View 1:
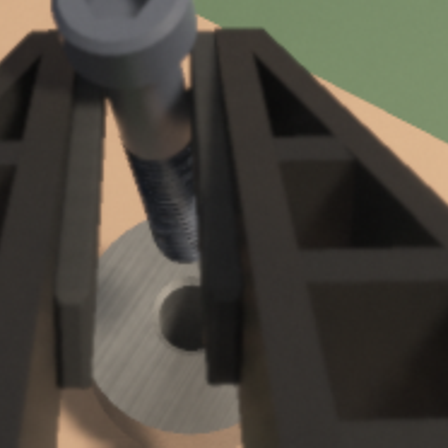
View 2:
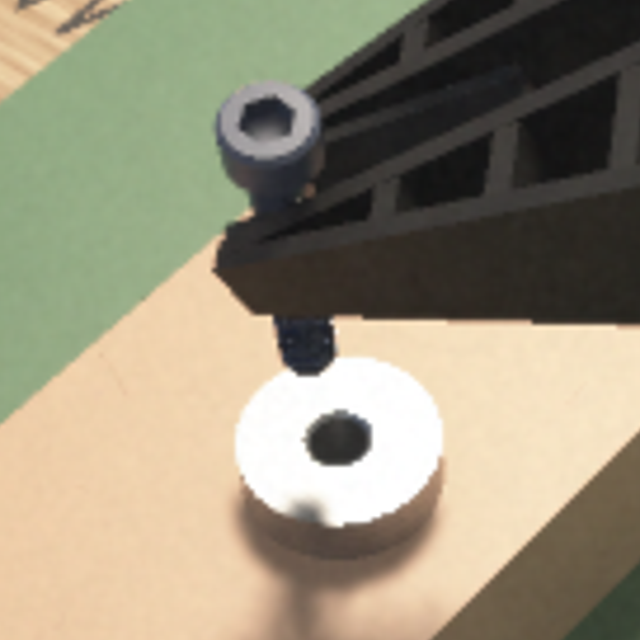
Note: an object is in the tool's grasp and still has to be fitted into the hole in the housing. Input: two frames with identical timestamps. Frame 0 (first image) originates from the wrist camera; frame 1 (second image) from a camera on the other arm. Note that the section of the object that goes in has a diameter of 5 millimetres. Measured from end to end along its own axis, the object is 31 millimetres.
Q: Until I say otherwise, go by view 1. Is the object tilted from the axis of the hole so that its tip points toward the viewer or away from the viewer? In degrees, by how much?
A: away, 0.3°

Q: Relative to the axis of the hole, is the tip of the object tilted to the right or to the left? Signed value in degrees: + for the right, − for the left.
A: 5.4

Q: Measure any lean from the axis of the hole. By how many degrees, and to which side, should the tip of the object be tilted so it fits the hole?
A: 5.4° to the left

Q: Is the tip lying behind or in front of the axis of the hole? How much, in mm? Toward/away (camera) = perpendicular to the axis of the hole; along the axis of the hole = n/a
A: behind, 1.5 mm

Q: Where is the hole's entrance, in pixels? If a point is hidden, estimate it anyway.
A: (191, 315)

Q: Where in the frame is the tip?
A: (186, 232)

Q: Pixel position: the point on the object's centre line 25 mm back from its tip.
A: (135, 48)

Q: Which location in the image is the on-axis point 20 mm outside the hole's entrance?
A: (184, 199)

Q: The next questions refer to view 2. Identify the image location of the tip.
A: (309, 353)

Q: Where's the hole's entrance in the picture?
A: (338, 439)

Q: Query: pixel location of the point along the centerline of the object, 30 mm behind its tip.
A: (268, 128)

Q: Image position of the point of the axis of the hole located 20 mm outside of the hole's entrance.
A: (317, 291)

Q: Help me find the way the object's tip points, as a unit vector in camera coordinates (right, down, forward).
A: [0.02, 0.41, 0.91]

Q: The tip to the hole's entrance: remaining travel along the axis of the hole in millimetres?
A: 11.7 mm

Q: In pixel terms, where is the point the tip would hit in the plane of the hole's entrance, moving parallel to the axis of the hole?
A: (321, 437)

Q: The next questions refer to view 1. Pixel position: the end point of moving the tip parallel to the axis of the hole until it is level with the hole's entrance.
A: (190, 297)
